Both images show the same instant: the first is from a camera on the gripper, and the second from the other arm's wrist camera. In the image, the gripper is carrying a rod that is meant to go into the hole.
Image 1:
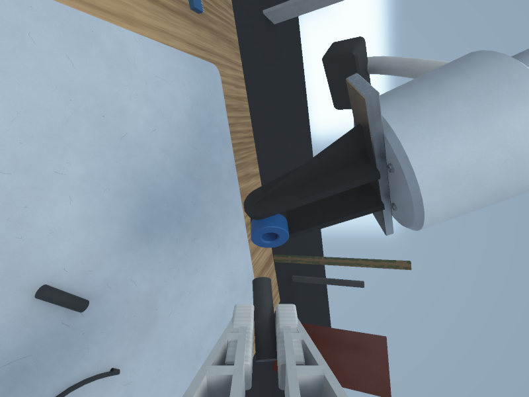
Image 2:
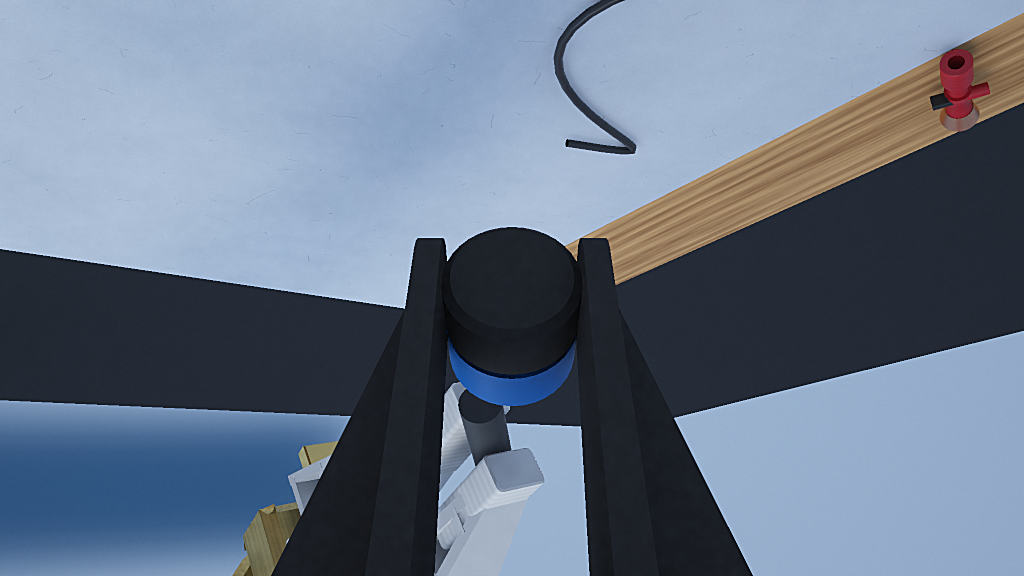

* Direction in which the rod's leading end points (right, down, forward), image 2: [-0.08, -0.57, -0.82]
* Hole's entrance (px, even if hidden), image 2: (511, 351)
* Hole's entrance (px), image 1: (270, 238)
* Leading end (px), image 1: (261, 280)
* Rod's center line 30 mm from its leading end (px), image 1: (266, 347)
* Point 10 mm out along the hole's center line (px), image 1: (271, 252)
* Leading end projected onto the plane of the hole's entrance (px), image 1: (259, 234)
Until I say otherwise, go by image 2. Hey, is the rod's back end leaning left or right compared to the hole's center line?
Right
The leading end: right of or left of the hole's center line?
Left
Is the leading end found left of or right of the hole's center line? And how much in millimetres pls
Left, 6.8 mm
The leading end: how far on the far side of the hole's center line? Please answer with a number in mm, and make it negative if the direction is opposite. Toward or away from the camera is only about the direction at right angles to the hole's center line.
4.0
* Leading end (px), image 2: (480, 403)
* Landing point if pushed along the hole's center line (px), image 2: (475, 334)
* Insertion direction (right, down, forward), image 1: [-0.05, -0.74, 0.67]
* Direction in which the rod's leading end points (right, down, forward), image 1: [-0.07, -0.79, 0.61]
